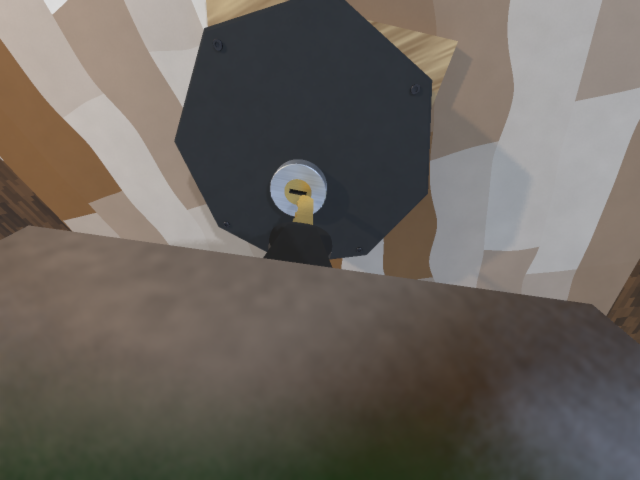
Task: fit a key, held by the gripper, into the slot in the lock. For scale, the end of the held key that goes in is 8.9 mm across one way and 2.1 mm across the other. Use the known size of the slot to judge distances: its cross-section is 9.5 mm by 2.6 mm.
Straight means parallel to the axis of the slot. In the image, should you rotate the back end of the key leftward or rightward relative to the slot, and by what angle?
Leftward, 5°

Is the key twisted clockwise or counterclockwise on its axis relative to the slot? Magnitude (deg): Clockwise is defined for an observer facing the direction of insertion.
0°

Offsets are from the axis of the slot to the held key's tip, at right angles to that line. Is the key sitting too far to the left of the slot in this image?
No

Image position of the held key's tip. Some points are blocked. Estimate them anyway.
(304, 197)

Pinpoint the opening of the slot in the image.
(297, 192)

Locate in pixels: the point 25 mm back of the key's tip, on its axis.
(302, 221)

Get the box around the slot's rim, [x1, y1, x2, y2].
[289, 188, 306, 196]

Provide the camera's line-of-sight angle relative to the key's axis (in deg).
26°

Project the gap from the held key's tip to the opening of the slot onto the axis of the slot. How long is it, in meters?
0.0040 m

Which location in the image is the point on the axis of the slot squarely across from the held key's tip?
(296, 195)

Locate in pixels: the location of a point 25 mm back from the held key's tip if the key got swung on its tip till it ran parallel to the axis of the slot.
(297, 220)

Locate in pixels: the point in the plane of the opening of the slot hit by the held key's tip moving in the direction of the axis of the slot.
(305, 194)
